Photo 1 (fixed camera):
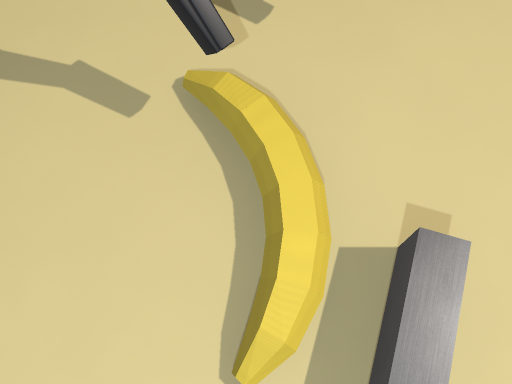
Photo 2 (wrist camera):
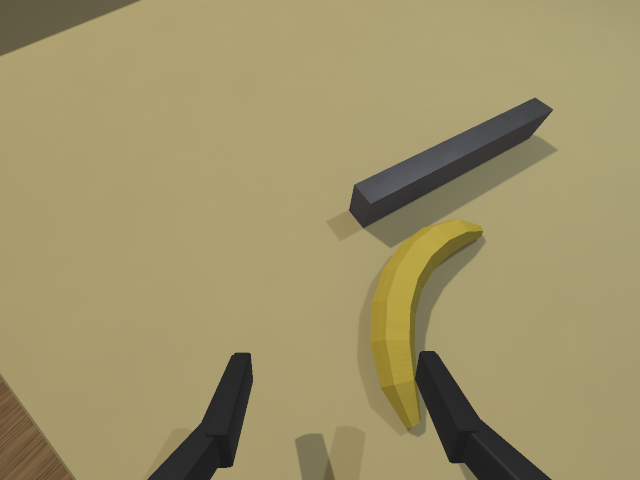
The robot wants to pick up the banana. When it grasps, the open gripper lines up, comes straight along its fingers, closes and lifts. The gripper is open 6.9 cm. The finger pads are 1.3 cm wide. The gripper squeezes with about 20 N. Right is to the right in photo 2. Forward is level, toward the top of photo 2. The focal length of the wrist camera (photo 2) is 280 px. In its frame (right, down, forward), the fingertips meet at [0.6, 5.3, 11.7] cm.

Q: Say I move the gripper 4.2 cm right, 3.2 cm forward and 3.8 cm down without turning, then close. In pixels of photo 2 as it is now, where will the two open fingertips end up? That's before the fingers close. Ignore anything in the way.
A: [341, 314] and [456, 314]

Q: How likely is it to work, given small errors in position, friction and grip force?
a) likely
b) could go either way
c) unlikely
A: a

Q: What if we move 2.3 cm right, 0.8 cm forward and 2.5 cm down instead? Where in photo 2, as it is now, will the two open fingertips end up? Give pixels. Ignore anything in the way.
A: [309, 353] and [442, 352]

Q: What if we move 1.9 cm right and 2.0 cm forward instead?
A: [299, 317] and [449, 316]
